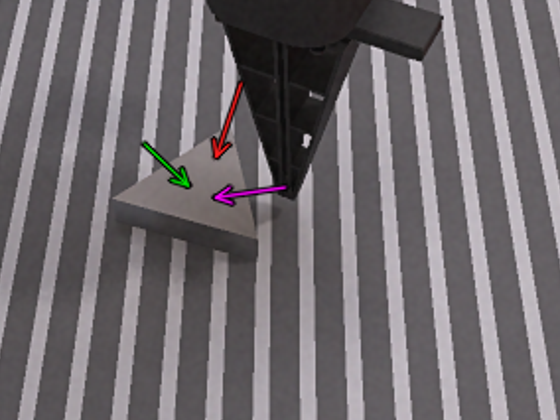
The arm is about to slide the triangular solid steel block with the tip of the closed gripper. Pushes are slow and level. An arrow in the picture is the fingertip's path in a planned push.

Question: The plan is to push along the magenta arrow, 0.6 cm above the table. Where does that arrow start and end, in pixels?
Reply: From (285, 187) to (215, 197)

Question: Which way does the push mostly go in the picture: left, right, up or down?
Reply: left

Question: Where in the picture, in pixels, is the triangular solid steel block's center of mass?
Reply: (200, 197)

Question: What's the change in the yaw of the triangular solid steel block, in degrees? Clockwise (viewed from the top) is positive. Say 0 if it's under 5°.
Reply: 0
